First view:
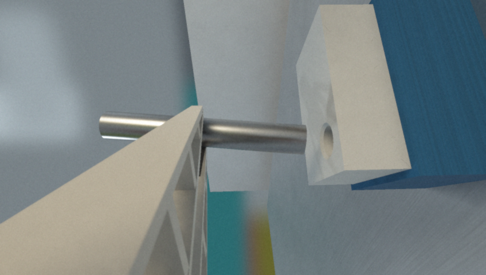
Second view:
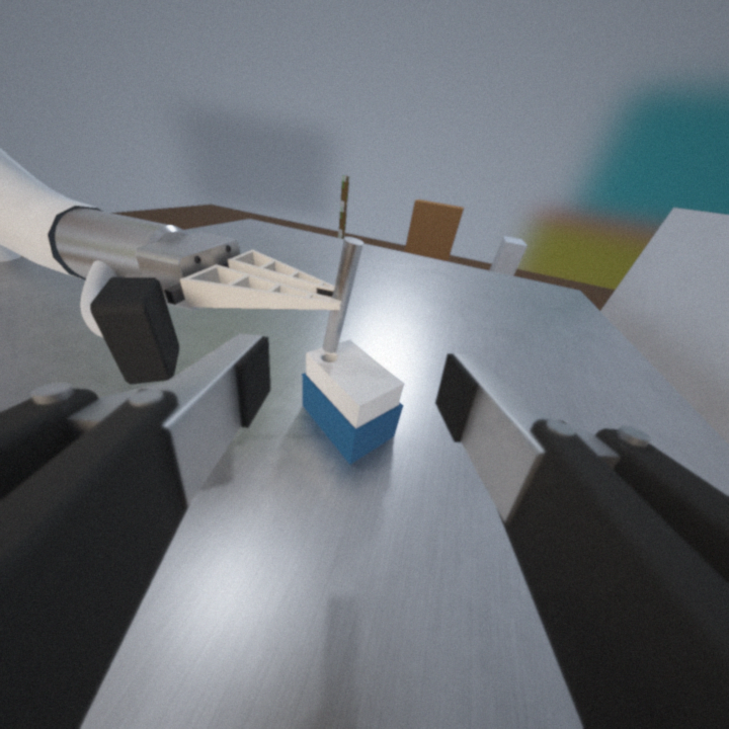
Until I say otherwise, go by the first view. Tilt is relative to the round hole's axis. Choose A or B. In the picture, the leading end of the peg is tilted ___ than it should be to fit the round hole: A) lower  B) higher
A
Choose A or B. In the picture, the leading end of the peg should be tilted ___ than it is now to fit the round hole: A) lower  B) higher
B
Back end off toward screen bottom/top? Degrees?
Toward screen top, 6°
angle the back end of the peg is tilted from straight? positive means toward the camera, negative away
-6°
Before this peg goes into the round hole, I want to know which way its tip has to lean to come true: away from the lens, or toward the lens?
Away from the lens
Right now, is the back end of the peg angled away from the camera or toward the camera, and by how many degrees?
Away from the camera, 6 degrees
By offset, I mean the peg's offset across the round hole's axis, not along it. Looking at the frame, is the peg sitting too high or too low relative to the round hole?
Too high
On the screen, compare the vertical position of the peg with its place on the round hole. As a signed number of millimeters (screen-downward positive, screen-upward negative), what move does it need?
+1 mm
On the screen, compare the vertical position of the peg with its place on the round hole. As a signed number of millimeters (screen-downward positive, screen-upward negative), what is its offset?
-1 mm
